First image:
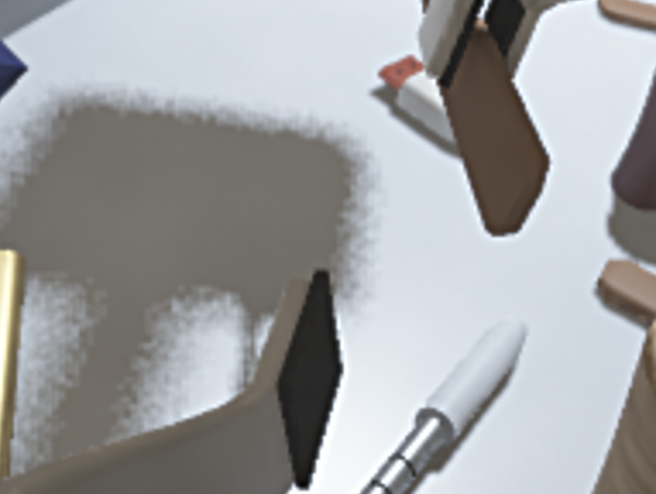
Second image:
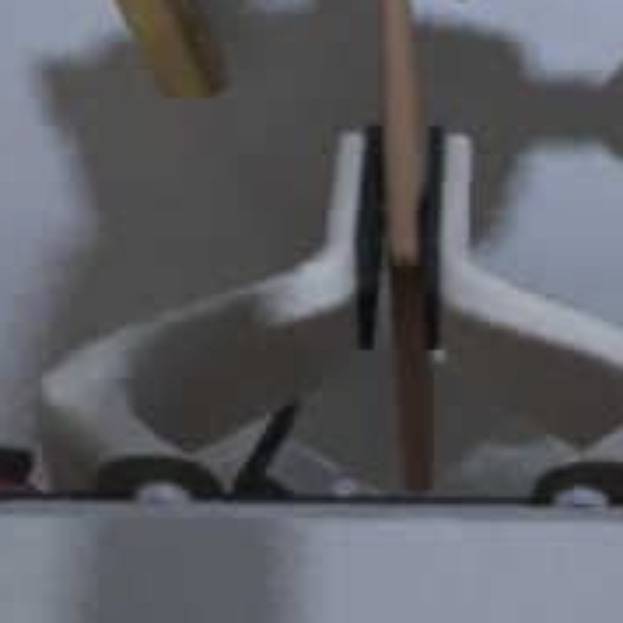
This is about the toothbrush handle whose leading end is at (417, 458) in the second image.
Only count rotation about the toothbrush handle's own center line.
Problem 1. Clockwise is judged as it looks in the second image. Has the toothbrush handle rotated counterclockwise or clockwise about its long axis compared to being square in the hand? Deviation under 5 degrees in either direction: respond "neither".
Counterclockwise
